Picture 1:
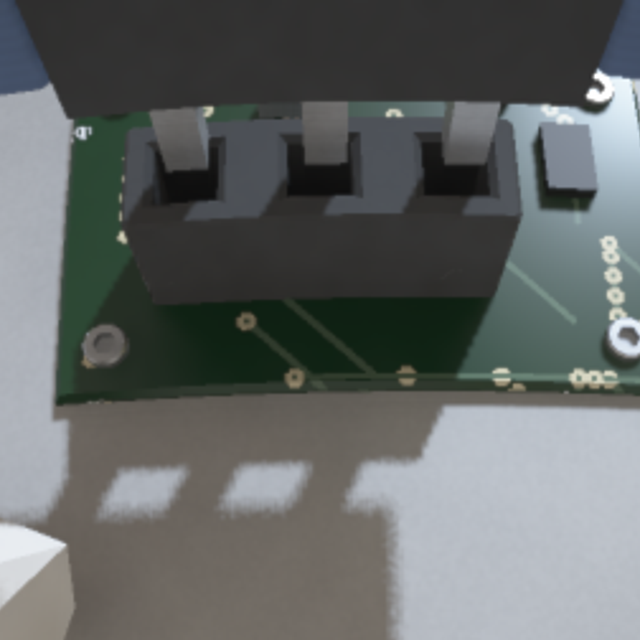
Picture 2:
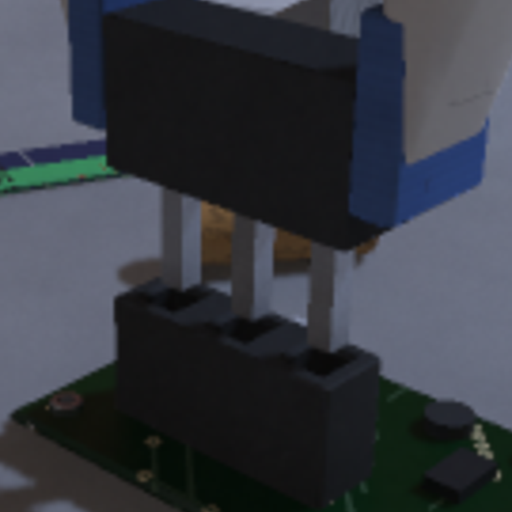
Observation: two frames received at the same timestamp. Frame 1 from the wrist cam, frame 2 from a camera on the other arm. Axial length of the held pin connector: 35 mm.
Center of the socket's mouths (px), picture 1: (319, 165)
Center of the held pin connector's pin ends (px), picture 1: (325, 146)
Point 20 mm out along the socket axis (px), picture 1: (314, 25)
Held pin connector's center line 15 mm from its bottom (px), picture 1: (323, 44)
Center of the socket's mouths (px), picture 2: (242, 324)
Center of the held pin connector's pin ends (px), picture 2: (251, 311)
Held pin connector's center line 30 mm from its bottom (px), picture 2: (257, 78)
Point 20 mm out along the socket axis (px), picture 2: (246, 174)
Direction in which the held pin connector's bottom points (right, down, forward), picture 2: [-0.01, 0.88, 0.48]
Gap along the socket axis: 1.7 mm
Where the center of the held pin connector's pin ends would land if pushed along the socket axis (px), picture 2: (250, 323)
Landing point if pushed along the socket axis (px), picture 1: (325, 156)
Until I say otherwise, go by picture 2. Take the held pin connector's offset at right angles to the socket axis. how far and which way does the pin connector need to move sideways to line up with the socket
1.0 mm left
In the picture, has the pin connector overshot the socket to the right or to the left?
It has overshot to the right.
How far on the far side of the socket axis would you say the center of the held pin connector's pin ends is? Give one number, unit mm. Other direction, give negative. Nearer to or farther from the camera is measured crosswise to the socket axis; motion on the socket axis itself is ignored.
+0.3
